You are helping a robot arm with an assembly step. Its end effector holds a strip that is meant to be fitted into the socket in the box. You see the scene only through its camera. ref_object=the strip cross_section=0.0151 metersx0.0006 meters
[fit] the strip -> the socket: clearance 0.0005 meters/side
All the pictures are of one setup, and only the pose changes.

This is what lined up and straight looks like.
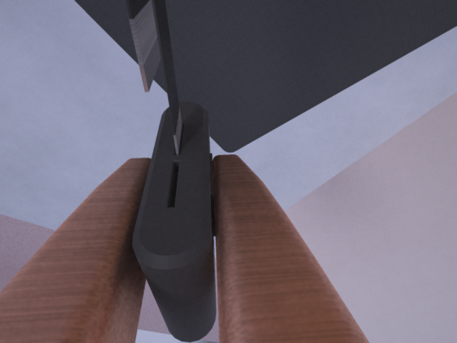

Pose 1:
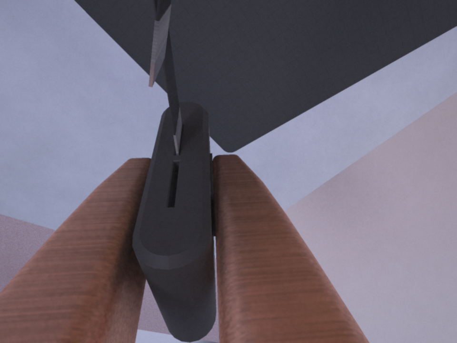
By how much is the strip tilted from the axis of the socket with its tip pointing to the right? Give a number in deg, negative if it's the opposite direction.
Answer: -16
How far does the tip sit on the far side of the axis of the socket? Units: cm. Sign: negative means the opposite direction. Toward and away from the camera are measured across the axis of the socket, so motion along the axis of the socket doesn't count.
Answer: 0.3
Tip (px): [157, 70]
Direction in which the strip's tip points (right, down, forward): [-0.28, 0.73, 0.62]
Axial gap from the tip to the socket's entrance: 2.6 cm

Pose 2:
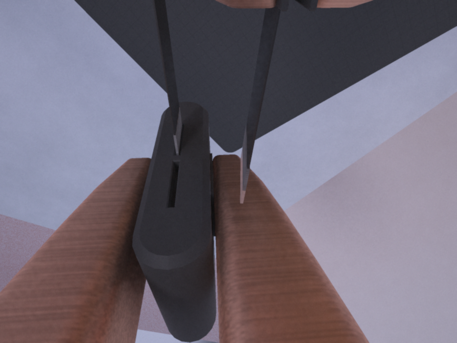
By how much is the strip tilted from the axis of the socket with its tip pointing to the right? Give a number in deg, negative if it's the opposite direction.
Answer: -5
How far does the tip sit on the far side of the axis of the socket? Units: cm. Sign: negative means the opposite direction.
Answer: -0.3
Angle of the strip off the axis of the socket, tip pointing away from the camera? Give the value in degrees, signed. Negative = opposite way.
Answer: 2
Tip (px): [241, 178]
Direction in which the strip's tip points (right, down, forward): [-0.09, 0.73, 0.68]
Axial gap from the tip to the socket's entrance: 0.3 cm

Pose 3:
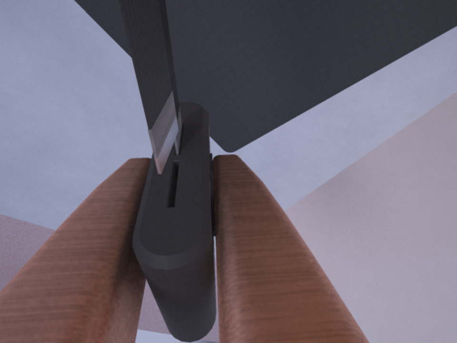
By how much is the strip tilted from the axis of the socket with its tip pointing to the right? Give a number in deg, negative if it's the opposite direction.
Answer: 0
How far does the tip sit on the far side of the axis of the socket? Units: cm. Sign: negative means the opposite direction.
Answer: -0.2
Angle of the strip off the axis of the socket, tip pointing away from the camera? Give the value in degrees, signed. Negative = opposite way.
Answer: 0
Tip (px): [169, 150]
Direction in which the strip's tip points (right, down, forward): [-0.01, 0.74, 0.67]
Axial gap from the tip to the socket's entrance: 1.1 cm

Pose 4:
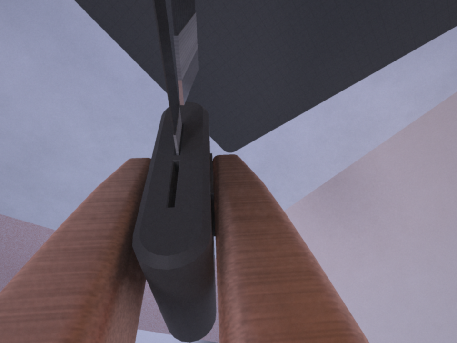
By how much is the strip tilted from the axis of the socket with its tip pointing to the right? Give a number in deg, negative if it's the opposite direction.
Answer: -2
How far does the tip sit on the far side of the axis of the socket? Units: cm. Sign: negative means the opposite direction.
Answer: -0.2
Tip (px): [190, 85]
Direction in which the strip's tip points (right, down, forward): [-0.03, 0.75, 0.67]
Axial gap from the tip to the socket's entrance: 2.5 cm
